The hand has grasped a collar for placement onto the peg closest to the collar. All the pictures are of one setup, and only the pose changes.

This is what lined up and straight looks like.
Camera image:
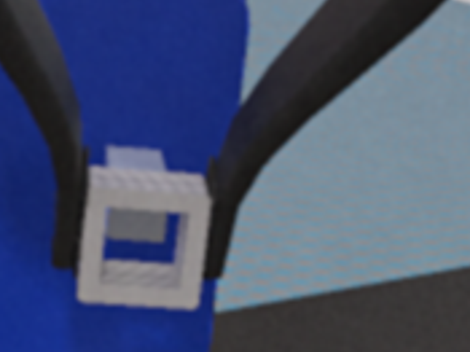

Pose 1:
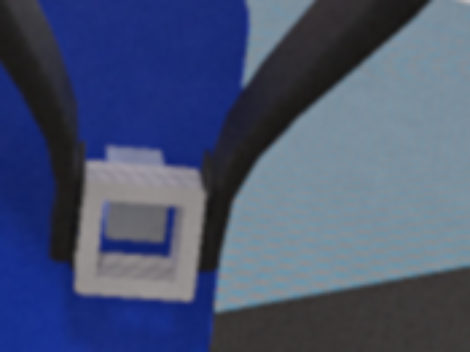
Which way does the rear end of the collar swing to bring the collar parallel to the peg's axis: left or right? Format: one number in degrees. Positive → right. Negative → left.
0

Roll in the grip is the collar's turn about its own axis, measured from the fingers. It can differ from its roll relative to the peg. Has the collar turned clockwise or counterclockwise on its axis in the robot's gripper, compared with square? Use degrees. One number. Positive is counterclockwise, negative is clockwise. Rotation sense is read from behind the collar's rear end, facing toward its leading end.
0

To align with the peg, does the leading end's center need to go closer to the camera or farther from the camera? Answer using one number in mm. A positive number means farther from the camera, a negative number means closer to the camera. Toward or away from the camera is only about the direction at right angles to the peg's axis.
0

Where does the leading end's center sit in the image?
(136, 219)

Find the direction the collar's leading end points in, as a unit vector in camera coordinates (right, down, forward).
[-0.09, -0.33, 0.94]

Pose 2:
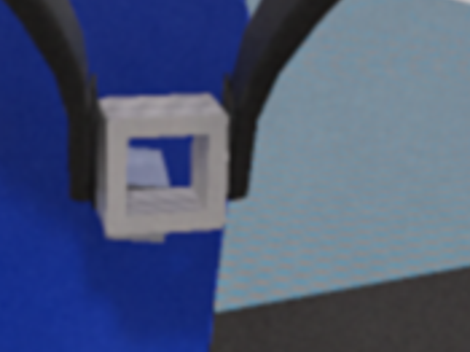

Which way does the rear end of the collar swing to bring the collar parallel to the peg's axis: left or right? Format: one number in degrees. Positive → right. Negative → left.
-7

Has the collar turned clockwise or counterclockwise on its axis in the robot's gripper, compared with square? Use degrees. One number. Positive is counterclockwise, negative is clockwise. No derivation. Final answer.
0

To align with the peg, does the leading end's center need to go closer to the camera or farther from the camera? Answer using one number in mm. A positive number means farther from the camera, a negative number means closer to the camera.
11

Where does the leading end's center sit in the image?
(153, 152)

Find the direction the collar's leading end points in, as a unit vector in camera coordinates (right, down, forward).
[-0.22, -0.37, 0.90]

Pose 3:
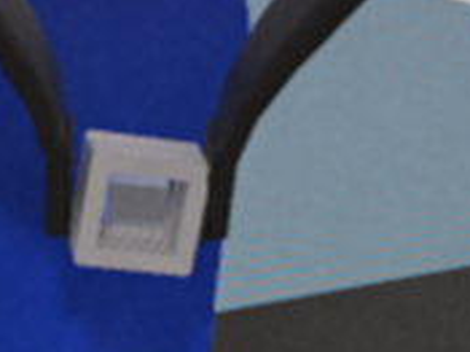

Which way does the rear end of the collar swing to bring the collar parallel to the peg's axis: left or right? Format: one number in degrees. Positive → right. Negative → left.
-5

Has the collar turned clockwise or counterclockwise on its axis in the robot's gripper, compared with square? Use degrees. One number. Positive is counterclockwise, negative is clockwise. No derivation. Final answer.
-8

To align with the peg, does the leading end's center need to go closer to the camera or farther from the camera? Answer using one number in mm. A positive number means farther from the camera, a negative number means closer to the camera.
5

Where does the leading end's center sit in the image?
(133, 191)

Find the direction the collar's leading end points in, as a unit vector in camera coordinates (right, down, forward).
[-0.18, -0.36, 0.92]

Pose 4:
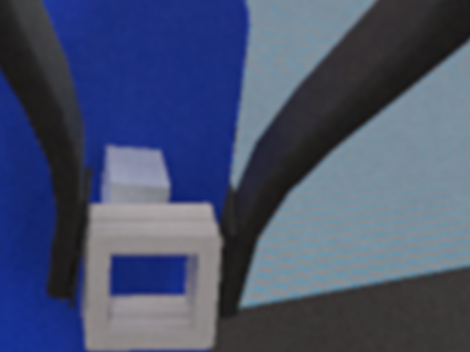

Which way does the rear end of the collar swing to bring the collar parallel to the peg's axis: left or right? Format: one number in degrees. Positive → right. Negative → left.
-1

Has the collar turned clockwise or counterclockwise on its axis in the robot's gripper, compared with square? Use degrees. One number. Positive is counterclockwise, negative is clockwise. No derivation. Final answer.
6

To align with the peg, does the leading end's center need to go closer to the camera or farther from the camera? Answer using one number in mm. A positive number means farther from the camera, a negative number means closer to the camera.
0

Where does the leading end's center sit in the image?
(145, 259)

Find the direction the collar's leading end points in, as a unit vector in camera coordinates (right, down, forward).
[-0.12, -0.43, 0.89]
